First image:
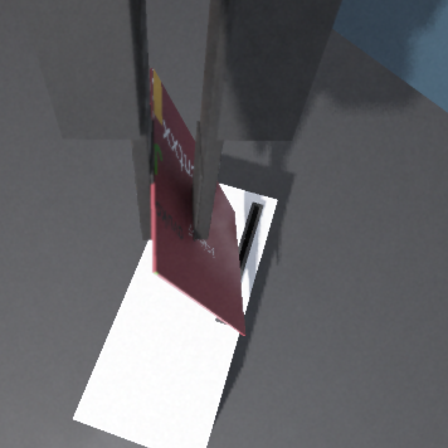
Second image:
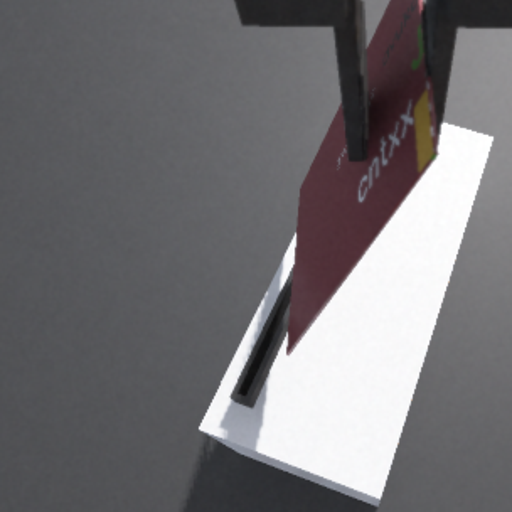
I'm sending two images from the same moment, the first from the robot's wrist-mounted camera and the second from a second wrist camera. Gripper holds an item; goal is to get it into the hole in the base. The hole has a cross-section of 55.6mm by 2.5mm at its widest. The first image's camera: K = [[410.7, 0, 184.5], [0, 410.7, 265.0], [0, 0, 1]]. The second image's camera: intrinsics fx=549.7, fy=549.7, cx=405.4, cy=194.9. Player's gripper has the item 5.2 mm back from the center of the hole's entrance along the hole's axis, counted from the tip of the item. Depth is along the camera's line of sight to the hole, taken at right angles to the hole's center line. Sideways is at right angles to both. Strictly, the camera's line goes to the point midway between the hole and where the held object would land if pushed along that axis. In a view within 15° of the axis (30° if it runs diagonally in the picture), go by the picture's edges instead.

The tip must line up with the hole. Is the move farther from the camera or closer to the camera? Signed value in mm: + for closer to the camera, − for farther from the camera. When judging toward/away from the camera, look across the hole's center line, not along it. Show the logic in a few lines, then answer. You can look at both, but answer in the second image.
The second image: tip at (295, 264), hole at (286, 299)
The first image: tip at (239, 270), hole at (241, 257)
Let g be the gap along the axis, d the offset away from the second image's camera, and s the offset to the right in the second image
s ≈ 5.3 mm
In the second image it looks 8.5 mm out along the axis: 0.38 g + 0.92 d - 0.04 s = 8.5
In the first image it looks -5.6 mm out along the axis: 0.46 g - 0.67 d - 0.59 s = -5.6
Solving: g = 5.3 mm, d = 7.3 mm
So: +7.3

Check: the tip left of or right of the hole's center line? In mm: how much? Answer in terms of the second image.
5.3 mm right

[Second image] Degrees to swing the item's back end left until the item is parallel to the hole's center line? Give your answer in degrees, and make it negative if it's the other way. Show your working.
Tip at (295, 264)
50 mm back along its center line: (354, 159)
If it were straight, that would be at (266, 165)
The difference has a component of 86.0 px right
At about 4.66 px/mm, that's 86.0 / 4.66 = 18.5 mm
Its back end leans asin(18.5 / 50) = 22° that way, so its tip points left
So: +22

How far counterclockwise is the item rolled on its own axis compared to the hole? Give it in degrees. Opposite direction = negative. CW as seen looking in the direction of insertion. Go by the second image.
+20
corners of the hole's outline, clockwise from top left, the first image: (254, 205), (259, 206), (226, 316), (220, 314)
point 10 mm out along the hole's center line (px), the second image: (281, 286)
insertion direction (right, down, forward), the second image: [-0.05, 0.52, 0.85]
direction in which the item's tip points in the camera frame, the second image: [-0.41, 0.55, 0.72]
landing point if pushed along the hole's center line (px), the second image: (297, 271)
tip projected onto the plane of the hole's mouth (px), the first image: (237, 275)

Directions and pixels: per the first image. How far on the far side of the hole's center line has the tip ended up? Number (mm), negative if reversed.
-9.0

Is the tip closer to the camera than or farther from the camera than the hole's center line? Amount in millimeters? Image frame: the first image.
9.0 mm closer
